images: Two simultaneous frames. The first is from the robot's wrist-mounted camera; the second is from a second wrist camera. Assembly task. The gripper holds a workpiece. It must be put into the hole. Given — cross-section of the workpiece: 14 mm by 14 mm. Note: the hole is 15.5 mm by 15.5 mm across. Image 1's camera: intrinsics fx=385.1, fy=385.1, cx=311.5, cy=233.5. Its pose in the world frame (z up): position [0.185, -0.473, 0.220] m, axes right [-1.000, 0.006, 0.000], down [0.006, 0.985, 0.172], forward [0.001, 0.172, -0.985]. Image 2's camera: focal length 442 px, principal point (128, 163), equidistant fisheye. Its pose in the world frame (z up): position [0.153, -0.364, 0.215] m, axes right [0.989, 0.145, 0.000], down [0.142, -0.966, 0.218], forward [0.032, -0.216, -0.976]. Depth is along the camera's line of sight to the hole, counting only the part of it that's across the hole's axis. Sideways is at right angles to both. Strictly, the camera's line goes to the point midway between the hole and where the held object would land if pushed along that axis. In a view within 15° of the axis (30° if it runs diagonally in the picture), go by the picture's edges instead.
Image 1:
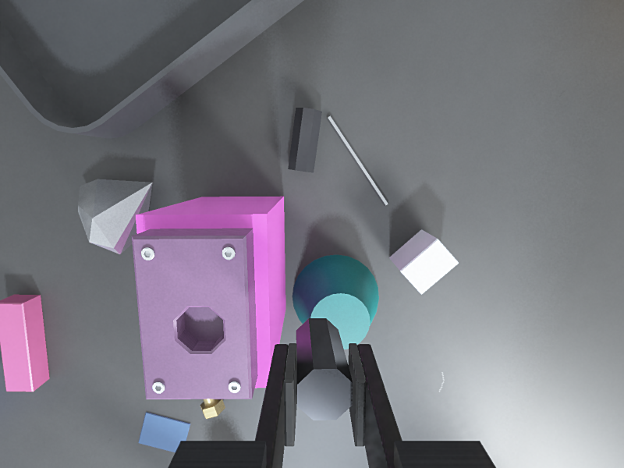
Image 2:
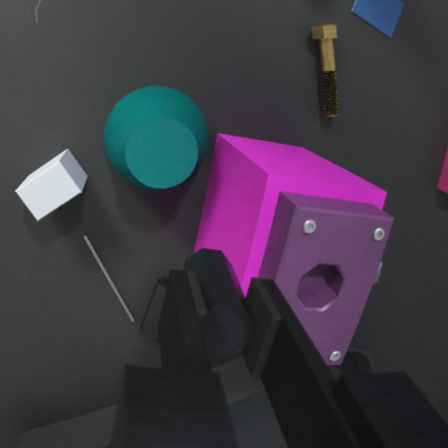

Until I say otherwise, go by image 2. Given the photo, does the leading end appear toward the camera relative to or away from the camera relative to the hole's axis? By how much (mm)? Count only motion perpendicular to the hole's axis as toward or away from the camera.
toward, 28.4 mm
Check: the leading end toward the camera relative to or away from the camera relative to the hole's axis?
toward
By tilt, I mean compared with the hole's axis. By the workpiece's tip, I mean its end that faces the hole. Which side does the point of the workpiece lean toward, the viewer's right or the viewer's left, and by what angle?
The viewer's right, 2°
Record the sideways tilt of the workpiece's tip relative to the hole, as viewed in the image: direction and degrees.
Right, 2°
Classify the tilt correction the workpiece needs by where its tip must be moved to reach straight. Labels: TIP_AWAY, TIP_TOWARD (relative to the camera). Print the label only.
TIP_TOWARD
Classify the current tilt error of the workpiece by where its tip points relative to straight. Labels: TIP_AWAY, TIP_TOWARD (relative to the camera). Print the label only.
TIP_AWAY
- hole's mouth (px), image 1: (199, 330)
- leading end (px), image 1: (317, 338)
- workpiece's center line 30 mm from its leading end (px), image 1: (324, 390)
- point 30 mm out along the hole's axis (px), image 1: (165, 379)
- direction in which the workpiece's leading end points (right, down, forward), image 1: [-0.05, -0.17, 0.98]
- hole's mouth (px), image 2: (321, 288)
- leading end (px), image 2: (206, 270)
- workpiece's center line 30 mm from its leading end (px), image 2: (221, 326)
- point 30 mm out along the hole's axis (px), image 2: (363, 340)
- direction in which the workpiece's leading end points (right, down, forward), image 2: [0.05, -0.21, 0.98]
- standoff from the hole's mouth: 0.5 mm
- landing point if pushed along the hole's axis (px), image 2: (206, 270)
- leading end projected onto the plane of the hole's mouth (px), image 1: (317, 337)
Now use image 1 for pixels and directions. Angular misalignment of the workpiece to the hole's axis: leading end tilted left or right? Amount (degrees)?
left, 3°
